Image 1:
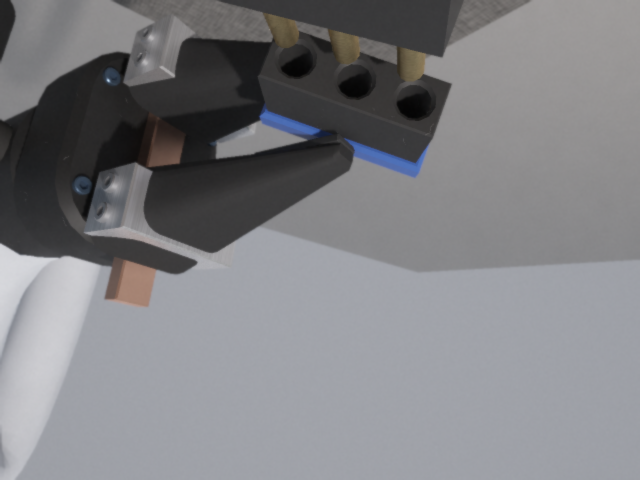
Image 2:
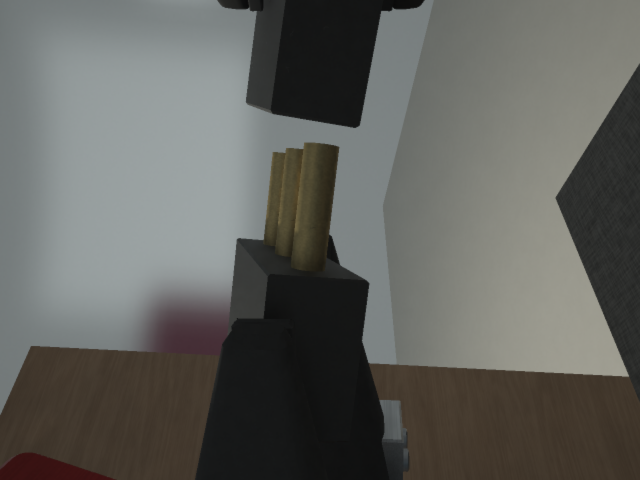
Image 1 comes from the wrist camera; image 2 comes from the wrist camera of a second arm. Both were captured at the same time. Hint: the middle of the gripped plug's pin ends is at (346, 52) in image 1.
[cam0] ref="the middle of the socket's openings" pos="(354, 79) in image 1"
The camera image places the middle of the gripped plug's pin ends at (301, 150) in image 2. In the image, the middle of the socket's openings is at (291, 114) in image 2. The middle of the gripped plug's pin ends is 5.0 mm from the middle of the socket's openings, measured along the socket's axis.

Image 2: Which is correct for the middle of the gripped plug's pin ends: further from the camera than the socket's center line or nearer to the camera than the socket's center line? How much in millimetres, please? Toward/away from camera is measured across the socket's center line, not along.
2.1 mm nearer
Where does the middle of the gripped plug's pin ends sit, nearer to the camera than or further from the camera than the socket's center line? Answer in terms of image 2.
Nearer
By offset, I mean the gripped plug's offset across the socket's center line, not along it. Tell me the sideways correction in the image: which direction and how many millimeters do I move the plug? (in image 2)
Left, 2.4 mm
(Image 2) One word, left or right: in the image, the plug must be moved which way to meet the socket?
left
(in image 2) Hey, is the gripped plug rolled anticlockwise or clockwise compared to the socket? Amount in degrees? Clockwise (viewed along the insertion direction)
1 degree clockwise
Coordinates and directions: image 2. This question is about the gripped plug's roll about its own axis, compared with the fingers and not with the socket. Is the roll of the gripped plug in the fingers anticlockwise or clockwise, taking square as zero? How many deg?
21 degrees clockwise
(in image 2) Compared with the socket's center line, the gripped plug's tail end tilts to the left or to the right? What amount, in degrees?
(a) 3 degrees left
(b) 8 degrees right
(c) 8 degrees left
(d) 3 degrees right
d
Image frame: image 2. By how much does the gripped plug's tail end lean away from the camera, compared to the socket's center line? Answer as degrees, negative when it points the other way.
-10
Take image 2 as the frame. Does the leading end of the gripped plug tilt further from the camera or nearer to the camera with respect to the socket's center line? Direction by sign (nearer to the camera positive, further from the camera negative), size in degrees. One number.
-10
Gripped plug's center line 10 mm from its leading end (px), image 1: (340, 16)
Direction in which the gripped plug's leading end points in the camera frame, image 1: [0.16, 0.17, 0.97]
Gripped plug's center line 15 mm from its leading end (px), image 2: (290, 245)
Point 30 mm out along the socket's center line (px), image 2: (264, 291)
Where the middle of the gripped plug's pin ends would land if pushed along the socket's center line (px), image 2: (306, 117)
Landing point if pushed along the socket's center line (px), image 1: (345, 65)
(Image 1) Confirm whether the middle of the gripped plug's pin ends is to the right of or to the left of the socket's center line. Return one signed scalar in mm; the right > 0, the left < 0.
-2.1
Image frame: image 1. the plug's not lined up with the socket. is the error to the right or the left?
to the left
